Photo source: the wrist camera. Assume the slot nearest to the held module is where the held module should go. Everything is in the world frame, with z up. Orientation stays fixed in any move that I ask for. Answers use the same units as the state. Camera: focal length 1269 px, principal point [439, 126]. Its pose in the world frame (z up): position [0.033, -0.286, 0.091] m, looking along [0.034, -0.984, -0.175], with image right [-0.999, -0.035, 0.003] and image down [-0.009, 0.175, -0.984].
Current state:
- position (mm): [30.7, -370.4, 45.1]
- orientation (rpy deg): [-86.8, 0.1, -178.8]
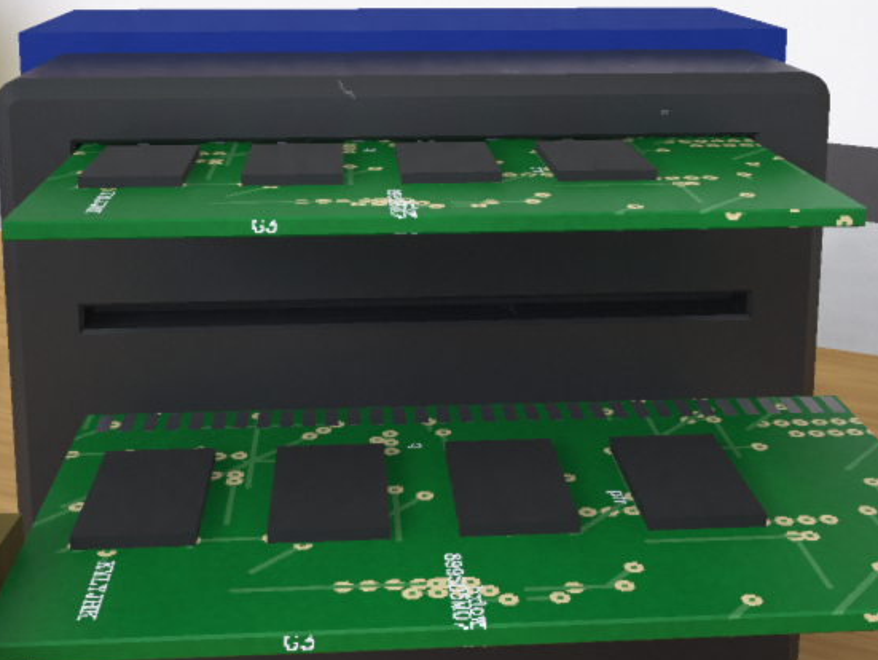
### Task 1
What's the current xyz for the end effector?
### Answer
[30.7, -370.4, 45.1]
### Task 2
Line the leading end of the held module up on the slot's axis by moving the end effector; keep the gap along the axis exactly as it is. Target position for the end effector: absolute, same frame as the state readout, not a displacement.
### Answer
[33.9, -370.0, 49.0]
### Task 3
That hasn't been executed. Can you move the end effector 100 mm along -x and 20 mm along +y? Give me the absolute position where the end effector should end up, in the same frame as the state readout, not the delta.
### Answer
[-69.3, -350.4, 45.1]
